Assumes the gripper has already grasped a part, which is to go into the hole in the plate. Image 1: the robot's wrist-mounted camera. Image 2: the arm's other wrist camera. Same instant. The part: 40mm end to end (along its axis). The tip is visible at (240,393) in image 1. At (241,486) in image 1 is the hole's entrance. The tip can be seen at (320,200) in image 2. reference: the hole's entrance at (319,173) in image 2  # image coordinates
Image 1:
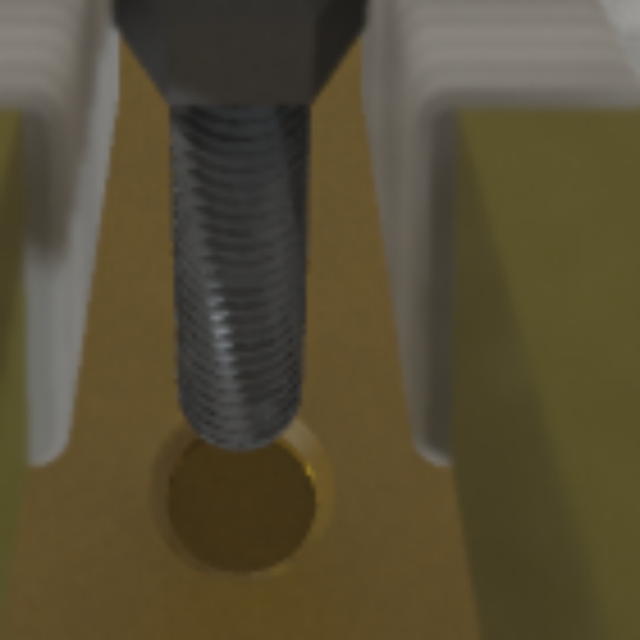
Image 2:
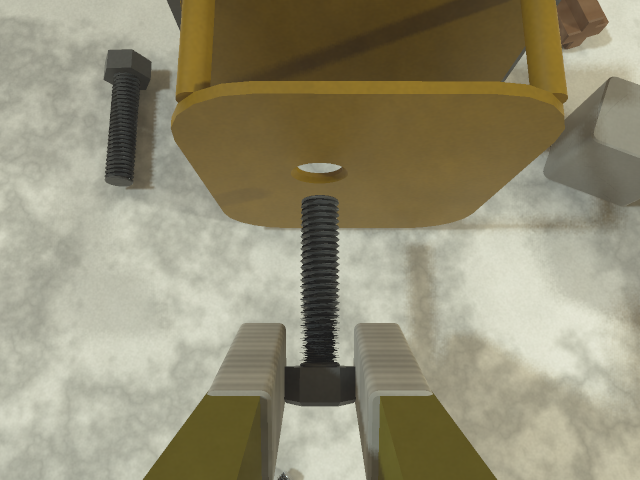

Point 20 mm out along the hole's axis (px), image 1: (241,281)
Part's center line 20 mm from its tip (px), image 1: (240,179)
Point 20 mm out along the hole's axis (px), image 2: (319,271)
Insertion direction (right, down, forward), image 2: [0.00, -0.97, 0.22]
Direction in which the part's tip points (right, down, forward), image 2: [0.00, -0.97, 0.22]
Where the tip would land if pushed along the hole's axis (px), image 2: (320,179)
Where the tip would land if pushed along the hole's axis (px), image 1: (240,437)

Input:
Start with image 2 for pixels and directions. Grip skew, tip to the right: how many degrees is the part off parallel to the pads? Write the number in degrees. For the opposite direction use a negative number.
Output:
0

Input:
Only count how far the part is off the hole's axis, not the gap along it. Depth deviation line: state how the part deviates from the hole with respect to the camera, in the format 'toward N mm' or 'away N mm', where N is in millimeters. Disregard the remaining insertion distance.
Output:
away 3.2 mm

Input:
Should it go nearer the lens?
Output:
Yes
